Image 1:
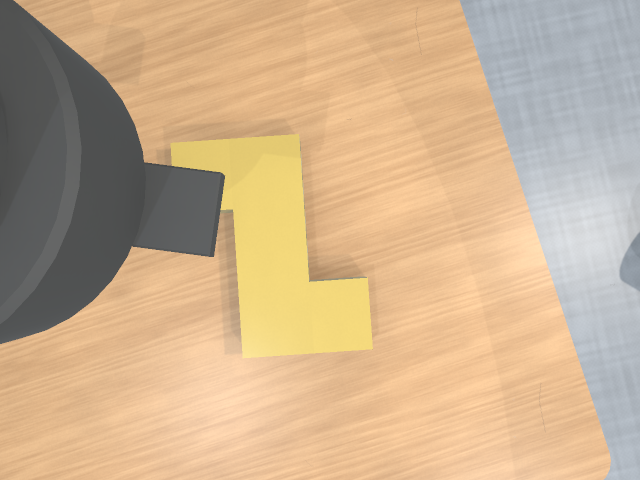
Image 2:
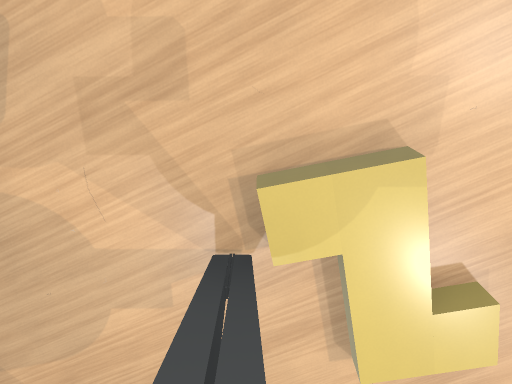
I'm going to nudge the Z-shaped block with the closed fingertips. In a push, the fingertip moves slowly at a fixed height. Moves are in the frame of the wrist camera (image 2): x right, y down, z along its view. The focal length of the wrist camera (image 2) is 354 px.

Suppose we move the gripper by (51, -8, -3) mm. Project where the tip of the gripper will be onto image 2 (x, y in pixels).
(366, 239)

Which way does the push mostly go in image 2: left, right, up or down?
right

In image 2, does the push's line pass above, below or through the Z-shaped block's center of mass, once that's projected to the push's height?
Above it

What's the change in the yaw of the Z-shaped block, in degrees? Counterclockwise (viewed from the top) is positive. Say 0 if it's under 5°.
-23

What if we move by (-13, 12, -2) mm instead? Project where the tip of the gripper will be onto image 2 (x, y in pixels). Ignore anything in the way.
(198, 291)

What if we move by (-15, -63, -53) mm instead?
(154, 33)
